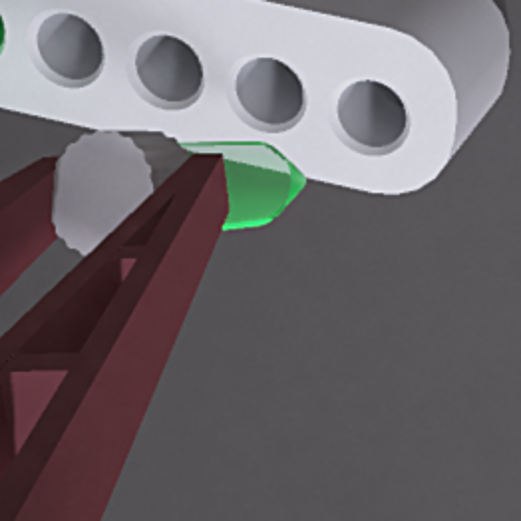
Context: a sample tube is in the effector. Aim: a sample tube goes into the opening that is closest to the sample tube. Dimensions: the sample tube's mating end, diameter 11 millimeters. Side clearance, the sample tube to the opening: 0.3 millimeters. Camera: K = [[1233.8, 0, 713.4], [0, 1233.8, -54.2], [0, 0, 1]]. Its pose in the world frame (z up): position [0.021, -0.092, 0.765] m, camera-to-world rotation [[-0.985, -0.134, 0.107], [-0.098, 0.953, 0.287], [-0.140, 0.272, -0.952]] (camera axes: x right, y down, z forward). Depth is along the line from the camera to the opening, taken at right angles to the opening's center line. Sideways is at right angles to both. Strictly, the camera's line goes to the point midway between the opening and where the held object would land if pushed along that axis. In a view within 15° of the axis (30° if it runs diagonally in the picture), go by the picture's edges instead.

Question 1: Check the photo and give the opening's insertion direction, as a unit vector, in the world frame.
[0.00, 0.00, -1.00]
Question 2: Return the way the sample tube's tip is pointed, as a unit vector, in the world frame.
[-0.16, 0.39, -0.91]
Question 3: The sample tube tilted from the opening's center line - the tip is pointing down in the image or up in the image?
Down
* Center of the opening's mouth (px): (368, 116)
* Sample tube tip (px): (297, 180)
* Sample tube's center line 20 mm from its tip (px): (204, 186)
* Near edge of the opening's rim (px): (391, 94)
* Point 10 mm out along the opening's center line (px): (341, 143)
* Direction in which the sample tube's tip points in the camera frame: [0.25, 0.15, 0.96]
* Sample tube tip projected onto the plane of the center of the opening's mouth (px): (367, 111)
